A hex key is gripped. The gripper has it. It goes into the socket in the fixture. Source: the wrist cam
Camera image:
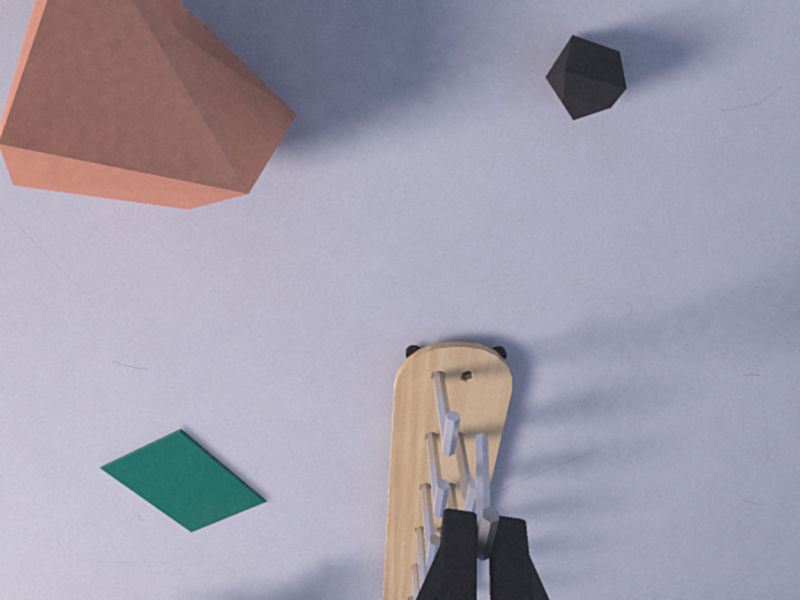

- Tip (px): (481,437)
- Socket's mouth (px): (467,376)
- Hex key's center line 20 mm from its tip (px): (482,500)
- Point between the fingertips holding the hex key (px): (482,523)
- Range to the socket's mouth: 15.7 cm
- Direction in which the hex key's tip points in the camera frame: [0.13, -0.51, 0.85]
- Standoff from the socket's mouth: 24.7 mm
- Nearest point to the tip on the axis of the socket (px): (481,437)
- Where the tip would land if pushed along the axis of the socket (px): (467,376)
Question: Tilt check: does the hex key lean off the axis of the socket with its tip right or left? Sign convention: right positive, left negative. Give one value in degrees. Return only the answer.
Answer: 9
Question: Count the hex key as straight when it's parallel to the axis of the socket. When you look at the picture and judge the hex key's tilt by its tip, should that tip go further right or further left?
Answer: The tip should go further left.
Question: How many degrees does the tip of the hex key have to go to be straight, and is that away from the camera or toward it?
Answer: 5°, toward the camera
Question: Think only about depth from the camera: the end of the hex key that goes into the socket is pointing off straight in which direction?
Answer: Away from the camera
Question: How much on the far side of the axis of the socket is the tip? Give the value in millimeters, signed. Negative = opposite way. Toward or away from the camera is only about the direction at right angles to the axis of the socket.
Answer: -0.1
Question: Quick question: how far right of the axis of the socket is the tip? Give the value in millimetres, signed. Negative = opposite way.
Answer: 0.1
